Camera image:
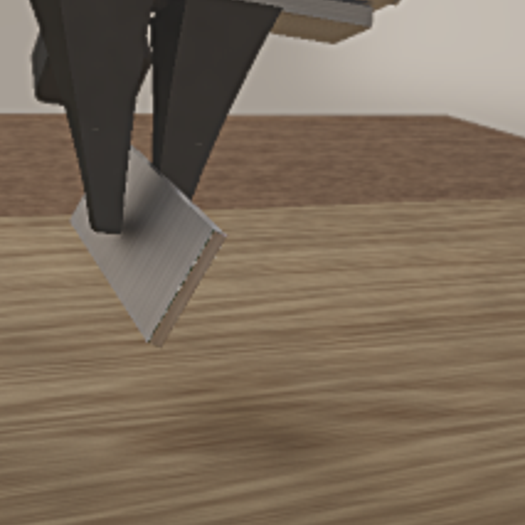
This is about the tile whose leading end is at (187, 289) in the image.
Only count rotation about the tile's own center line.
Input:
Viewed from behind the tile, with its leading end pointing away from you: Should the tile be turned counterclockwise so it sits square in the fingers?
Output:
No

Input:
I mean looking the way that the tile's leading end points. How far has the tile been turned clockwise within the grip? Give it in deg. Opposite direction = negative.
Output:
-18

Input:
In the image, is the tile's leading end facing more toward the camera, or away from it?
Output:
Toward

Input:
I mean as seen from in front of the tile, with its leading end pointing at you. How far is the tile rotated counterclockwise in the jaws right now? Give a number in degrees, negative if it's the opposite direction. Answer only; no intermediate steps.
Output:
-18
